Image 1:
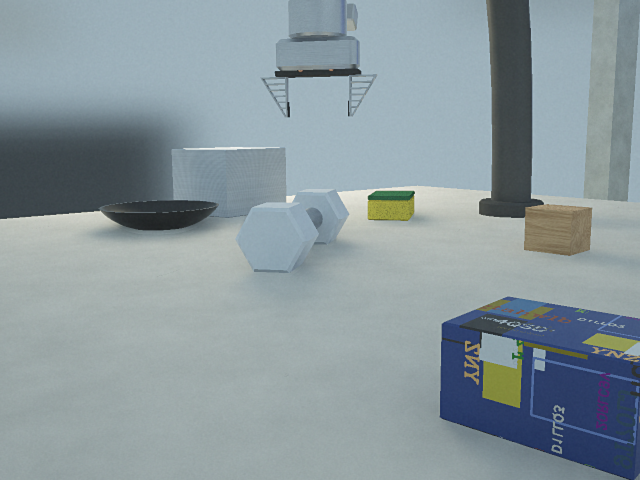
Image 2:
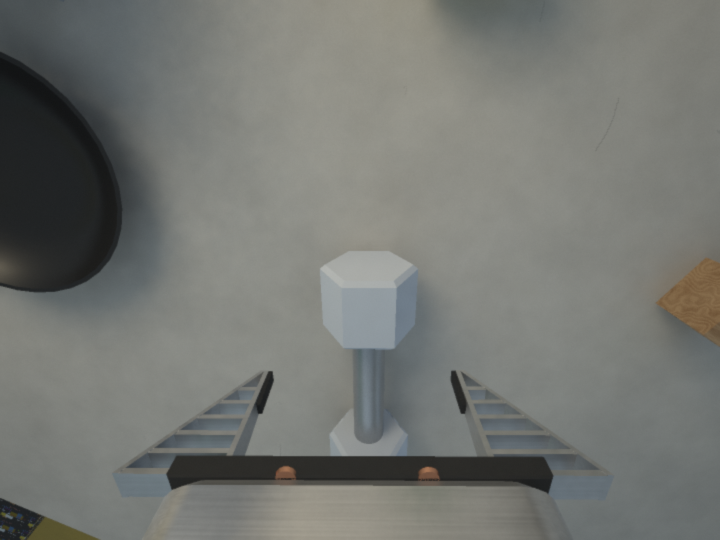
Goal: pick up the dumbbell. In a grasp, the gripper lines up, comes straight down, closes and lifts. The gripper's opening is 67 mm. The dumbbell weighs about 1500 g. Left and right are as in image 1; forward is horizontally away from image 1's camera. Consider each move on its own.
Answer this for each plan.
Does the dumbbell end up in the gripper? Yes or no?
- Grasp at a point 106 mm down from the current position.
No
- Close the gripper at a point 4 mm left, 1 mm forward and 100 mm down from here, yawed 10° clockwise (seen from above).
No
